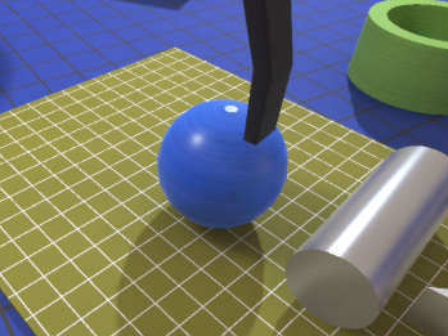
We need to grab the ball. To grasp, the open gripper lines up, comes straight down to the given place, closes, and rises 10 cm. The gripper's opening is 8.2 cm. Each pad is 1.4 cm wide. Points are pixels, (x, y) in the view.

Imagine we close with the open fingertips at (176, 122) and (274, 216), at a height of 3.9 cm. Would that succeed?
Yes.
